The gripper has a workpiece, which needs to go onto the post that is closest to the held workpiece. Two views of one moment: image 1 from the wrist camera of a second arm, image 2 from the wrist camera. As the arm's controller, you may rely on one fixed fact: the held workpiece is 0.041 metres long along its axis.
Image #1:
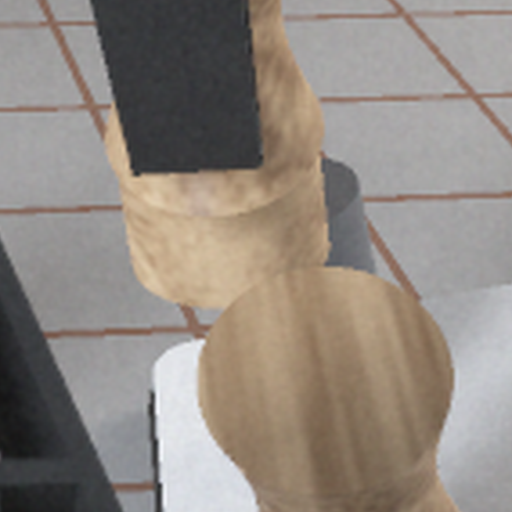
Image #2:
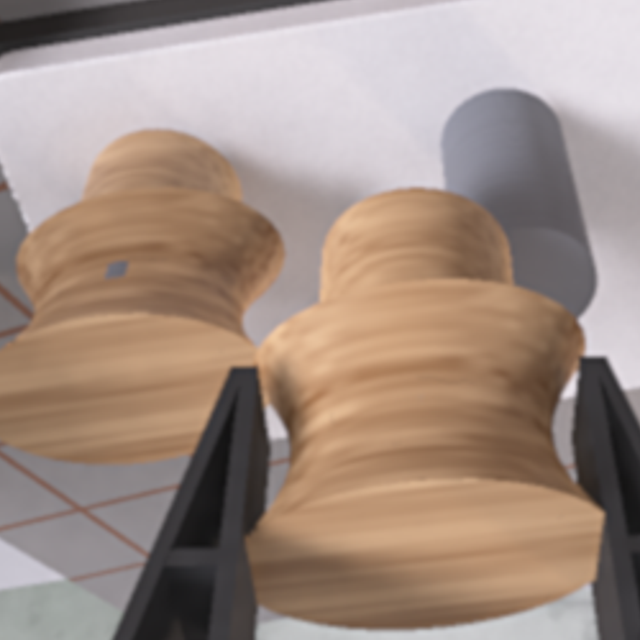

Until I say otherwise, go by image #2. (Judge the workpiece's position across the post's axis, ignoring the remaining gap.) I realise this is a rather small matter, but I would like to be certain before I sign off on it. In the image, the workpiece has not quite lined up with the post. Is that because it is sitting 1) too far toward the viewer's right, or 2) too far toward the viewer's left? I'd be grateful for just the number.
2
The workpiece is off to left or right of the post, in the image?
Left
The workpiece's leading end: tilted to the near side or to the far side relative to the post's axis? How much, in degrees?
5° to the near side
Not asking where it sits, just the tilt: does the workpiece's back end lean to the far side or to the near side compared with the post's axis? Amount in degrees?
5° to the far side
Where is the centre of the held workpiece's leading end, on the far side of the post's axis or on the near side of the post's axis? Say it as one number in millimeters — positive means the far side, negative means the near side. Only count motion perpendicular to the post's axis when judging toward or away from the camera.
-6.5
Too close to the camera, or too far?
Too close.
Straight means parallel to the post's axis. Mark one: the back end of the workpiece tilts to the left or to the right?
left
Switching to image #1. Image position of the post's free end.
[283, 194]
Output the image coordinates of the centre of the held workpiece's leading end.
[229, 253]
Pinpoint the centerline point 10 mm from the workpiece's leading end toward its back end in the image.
[219, 176]
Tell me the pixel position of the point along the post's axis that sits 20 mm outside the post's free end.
[250, 41]
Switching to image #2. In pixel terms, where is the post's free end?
[526, 286]
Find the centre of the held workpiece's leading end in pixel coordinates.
[416, 259]
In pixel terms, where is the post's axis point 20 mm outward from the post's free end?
[545, 402]
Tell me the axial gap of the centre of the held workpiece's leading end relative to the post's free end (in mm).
1.0
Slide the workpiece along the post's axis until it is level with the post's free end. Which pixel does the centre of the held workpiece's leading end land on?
[415, 254]
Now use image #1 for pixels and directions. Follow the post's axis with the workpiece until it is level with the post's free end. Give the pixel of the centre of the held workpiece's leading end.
[231, 261]
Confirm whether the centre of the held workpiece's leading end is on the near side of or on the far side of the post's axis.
Near side
